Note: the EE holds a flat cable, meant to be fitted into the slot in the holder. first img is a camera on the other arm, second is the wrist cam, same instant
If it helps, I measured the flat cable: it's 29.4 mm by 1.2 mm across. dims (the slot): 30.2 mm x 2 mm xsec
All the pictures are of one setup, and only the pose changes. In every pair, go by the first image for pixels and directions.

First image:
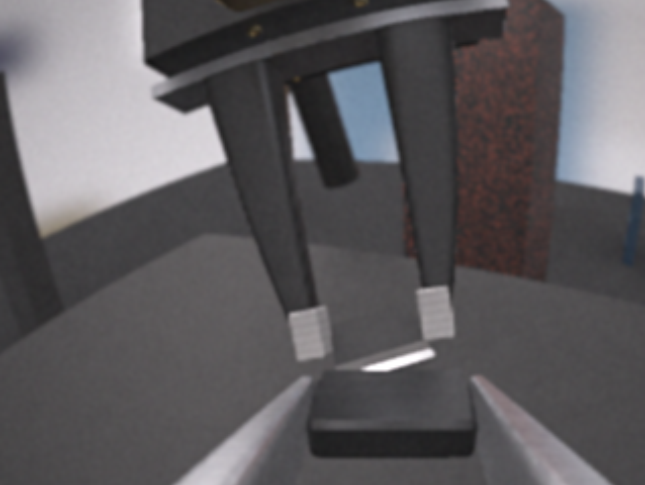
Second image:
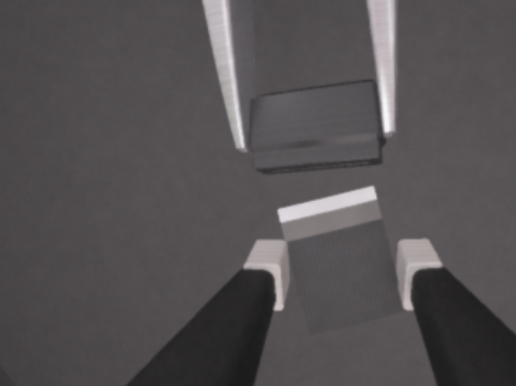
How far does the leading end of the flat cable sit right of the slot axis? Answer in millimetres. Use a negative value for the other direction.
-1.4
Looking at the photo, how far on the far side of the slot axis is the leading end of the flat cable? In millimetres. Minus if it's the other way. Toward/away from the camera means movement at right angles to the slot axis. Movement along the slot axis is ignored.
2.4
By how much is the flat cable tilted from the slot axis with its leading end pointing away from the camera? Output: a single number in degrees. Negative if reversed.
-4
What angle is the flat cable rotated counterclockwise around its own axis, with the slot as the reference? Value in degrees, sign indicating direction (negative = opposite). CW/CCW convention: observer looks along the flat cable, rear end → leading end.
-12
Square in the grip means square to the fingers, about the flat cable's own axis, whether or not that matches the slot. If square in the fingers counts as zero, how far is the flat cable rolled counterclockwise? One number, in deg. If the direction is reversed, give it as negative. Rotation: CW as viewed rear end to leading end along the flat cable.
0

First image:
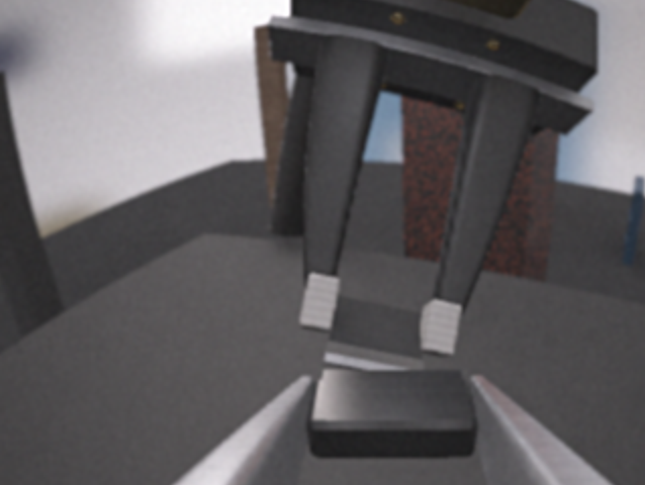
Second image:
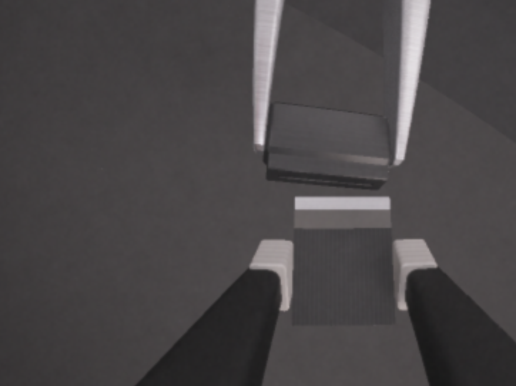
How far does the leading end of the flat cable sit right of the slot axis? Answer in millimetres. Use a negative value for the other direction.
-5.0
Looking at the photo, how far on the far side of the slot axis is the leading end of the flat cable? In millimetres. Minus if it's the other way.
0.2
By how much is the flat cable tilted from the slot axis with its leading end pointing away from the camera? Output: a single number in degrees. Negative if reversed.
1
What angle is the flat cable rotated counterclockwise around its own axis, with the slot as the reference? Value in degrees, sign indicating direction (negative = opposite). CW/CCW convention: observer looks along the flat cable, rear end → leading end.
14
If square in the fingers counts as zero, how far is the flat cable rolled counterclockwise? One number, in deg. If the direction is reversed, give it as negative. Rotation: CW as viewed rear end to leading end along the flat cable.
0

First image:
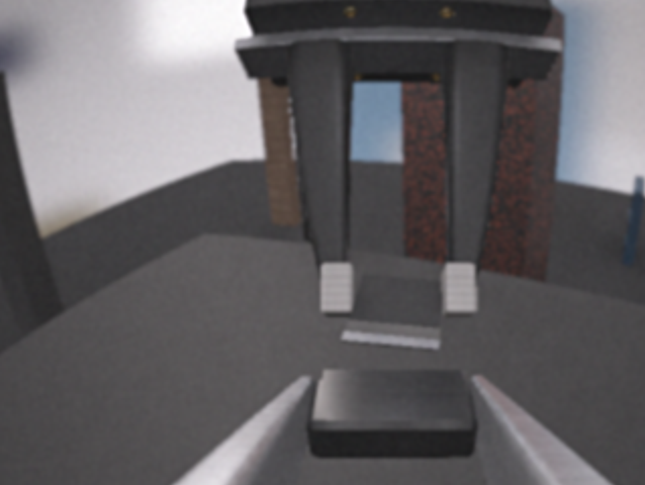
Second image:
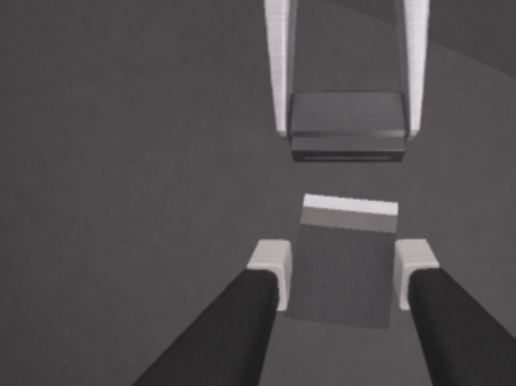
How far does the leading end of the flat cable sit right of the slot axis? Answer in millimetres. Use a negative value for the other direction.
-0.7
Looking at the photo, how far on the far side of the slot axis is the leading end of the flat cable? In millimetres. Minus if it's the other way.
-2.3
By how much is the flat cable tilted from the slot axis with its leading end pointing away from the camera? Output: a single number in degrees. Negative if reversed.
6
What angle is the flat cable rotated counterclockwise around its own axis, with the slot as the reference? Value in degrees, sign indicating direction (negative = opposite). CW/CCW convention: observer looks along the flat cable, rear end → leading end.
2
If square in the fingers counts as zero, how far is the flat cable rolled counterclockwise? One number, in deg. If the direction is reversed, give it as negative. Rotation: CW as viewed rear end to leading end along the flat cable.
1

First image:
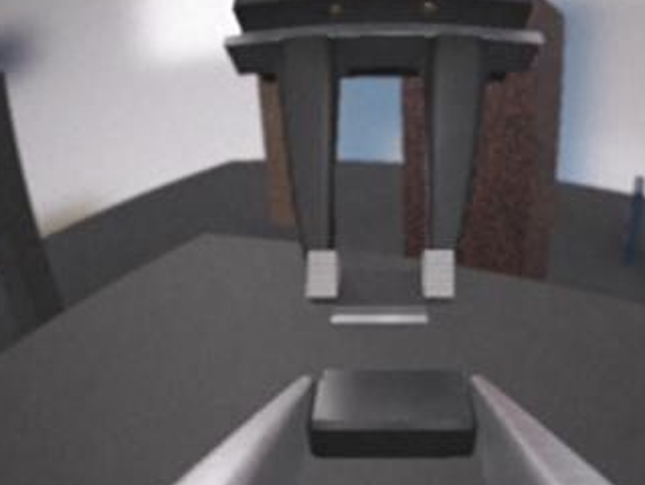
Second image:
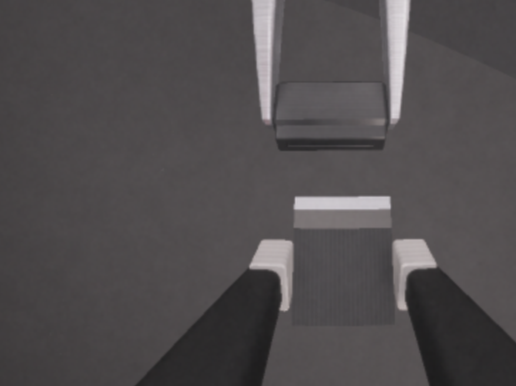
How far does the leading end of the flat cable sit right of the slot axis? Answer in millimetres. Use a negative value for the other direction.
-4.1
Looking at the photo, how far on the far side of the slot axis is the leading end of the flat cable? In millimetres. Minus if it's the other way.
-6.4
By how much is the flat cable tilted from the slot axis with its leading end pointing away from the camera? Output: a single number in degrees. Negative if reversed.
0
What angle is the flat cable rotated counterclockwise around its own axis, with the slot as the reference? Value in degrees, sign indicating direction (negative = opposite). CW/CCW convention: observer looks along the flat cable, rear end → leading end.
0
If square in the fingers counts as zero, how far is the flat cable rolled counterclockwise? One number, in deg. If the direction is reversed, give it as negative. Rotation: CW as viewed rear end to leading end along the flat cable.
0
